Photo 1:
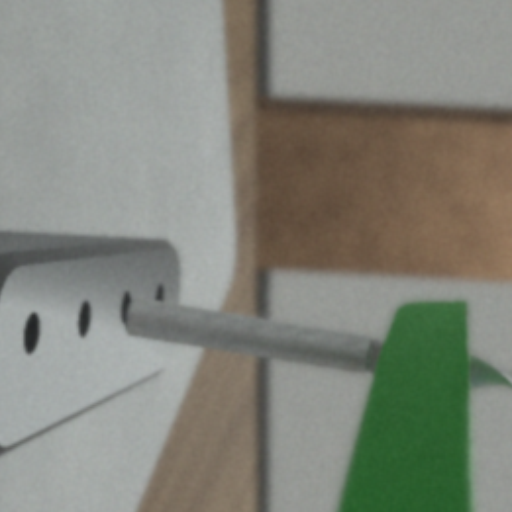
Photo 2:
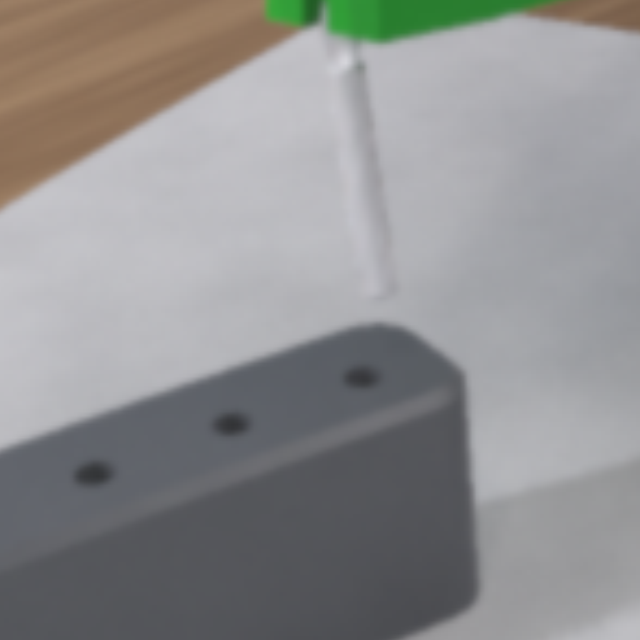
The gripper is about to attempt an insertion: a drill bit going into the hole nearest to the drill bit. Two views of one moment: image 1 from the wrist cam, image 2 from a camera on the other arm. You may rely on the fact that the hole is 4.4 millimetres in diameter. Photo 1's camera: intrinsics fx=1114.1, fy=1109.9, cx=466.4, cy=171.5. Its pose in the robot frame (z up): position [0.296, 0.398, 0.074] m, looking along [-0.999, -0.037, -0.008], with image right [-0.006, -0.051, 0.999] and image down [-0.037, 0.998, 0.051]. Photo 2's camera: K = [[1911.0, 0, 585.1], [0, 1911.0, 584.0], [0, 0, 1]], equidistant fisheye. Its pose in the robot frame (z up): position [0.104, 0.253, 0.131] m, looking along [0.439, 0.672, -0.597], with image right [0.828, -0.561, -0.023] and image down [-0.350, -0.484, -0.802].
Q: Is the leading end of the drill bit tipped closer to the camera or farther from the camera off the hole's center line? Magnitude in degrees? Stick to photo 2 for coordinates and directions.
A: Closer, 6°
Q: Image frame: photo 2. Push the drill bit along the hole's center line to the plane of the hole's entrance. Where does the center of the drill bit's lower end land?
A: (387,382)
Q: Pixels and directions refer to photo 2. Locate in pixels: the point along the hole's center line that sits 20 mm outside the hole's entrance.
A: (347,207)
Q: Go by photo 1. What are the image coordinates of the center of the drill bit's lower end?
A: (130,315)
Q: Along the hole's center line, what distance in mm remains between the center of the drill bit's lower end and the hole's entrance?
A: 10 mm
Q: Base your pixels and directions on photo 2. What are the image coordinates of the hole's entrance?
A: (363,377)
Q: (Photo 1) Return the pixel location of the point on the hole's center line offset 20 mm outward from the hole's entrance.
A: (225,343)
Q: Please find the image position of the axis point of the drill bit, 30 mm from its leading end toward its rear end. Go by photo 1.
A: (421,364)
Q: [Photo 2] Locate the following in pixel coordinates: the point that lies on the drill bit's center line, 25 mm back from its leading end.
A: (344,63)
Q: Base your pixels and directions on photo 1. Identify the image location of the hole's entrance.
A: (31,333)
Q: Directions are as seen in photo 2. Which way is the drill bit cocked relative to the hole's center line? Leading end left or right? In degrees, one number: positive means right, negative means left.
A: 4
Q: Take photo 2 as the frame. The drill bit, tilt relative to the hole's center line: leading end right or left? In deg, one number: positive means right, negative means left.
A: 4
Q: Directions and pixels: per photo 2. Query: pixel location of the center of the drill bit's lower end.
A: (379,294)
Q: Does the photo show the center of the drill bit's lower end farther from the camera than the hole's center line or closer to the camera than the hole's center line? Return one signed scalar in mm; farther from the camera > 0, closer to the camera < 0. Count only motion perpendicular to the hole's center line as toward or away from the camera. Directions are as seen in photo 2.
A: -2
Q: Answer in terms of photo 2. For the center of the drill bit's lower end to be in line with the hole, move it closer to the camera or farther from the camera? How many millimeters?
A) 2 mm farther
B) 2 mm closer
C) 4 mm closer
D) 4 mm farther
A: A
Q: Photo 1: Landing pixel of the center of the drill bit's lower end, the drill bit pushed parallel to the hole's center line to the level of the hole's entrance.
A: (27,310)
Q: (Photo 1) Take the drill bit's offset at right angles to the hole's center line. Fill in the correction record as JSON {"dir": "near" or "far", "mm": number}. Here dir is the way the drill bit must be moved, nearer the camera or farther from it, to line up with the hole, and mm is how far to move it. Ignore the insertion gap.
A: {"dir": "far", "mm": 2}
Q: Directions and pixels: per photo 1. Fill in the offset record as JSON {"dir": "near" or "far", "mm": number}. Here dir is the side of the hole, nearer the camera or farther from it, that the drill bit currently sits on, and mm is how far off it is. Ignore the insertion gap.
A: {"dir": "near", "mm": 2}
